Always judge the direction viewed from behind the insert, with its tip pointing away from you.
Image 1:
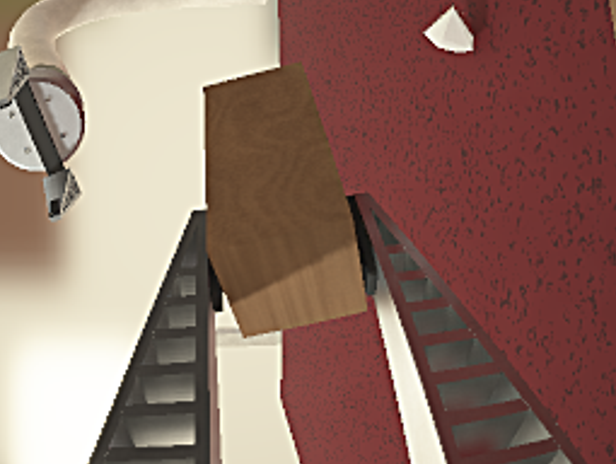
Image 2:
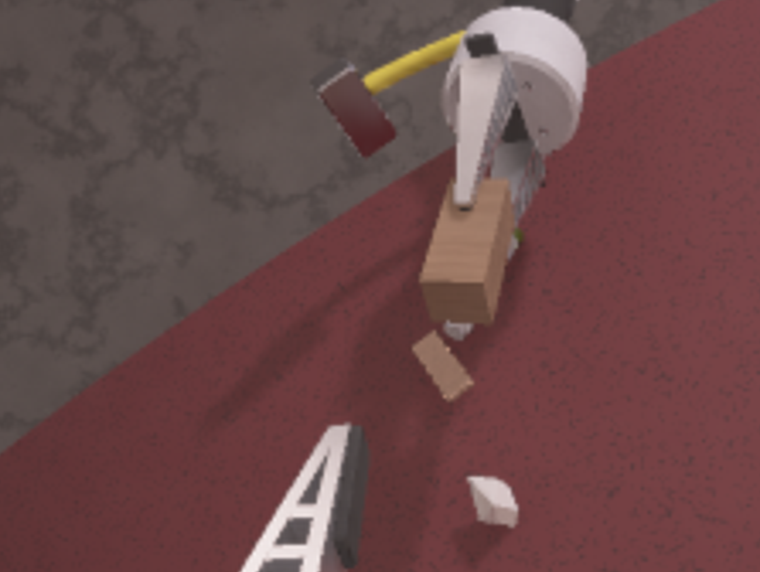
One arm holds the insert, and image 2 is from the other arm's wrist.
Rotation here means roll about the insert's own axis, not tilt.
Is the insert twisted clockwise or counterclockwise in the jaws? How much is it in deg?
Counterclockwise, 10°
